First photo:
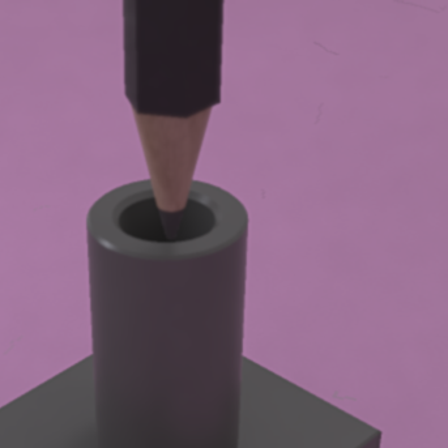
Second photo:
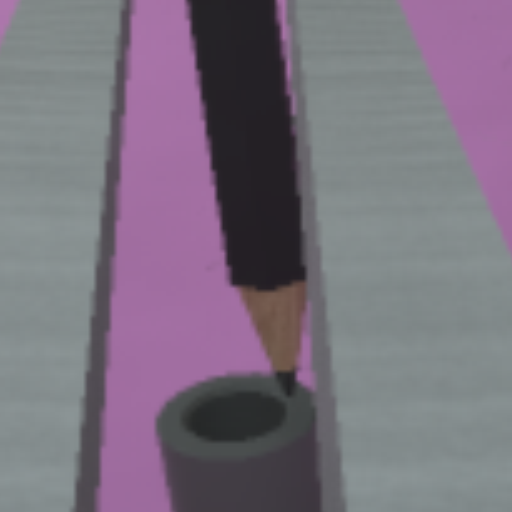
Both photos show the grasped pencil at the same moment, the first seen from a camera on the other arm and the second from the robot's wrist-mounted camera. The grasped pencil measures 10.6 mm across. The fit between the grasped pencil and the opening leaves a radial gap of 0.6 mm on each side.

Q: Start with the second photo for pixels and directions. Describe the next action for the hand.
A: Move the grasped pencil 7 mm left and 1 mm to the near side. Then push it straight in.
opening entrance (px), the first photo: [166, 214]
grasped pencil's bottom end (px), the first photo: [171, 237]
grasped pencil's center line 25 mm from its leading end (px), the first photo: [172, 29]
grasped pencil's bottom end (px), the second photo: [289, 394]
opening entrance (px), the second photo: [236, 412]
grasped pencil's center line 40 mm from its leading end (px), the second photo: [245, 92]
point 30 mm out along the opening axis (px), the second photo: [201, 192]
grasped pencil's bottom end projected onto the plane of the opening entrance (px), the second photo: [290, 399]
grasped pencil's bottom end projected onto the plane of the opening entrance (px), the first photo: [171, 242]
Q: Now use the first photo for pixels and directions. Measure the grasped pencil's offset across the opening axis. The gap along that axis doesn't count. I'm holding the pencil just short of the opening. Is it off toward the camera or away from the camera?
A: It's off toward the camera.
